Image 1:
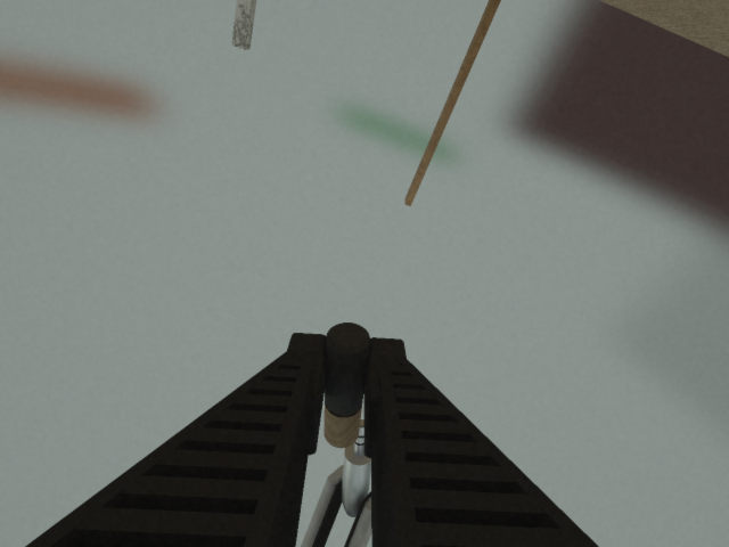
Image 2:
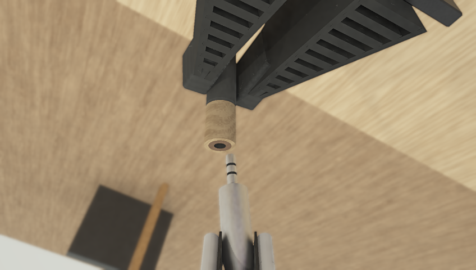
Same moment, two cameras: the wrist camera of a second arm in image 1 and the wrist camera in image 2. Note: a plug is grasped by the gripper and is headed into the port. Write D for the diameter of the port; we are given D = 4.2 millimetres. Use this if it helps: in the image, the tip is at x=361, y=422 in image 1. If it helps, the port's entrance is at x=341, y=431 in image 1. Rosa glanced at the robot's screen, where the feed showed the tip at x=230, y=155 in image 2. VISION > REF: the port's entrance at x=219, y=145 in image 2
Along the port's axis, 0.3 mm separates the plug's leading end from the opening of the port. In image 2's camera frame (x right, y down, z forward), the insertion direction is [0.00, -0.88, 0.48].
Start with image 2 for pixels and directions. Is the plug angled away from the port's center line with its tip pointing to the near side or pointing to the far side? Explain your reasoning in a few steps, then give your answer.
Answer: Tip at x=230, y=155
30 mm back along its center line: x=236, y=236
If it were straight, that would be at x=229, y=240
The difference has a component of 3.0 px to the near side
At about 0.8 px/mm, that's 3.0 / 0.8 = 3.8 mm
Its back end leans asin(3.8 / 30) = 7° that way, so its tip points to the far side
So: far side
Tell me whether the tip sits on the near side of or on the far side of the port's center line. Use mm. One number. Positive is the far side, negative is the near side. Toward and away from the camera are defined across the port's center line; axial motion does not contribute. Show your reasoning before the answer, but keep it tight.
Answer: Image 2: tip at x=230, y=155, port at x=219, y=145
Image 1: tip at x=361, y=422, port at x=341, y=431
Let g be the gap along the axis, d the offset away from image 2's camera, and s the offset to the right in image 2
s ≈ 3.7 mm
In image 2 it looks 3.2 mm out along the axis: 0.89 g + 0.46 d - 0.01 s = 3.2
In image 1 it looks -3.0 mm out along the axis: 0.54 g - 0.74 d + 0.41 s = -3.0
Solving: g = 0.4 mm, d = 6.4 mm
So: 6.4
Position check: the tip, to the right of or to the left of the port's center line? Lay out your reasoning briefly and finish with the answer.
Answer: Tip at x=230, y=155, port at x=219, y=145
Gap along the axis ≈ 0.3 mm
Pushed straight in, it lands at x=230, y=154
Its miss has a component of 10.6 px right
Scale that way ≈ 2.88 px/mm
Offset = 10.6 / 2.88 = 3.7 mm
So: right
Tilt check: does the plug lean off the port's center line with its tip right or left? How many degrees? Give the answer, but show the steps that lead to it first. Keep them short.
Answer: Tip at x=230, y=155
30 mm back along its center line: x=236, y=236
If it were straight, that would be at x=229, y=240
The difference has a component of 7.0 px right
At about 3.19 px/mm, that's 7.0 / 3.19 = 2.2 mm
Its back end leans asin(2.2 / 30) = 4° that way, so its tip points left
So: 4 degrees left
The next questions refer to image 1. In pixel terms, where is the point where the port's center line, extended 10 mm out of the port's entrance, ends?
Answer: x=340, y=449
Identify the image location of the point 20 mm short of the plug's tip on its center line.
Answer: x=357, y=464
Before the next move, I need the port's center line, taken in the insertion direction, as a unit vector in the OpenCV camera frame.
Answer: [0.08, -0.82, -0.57]
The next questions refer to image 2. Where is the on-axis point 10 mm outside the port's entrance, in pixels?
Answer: x=219, y=173
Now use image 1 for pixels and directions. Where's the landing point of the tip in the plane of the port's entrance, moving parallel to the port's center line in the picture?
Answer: x=361, y=421
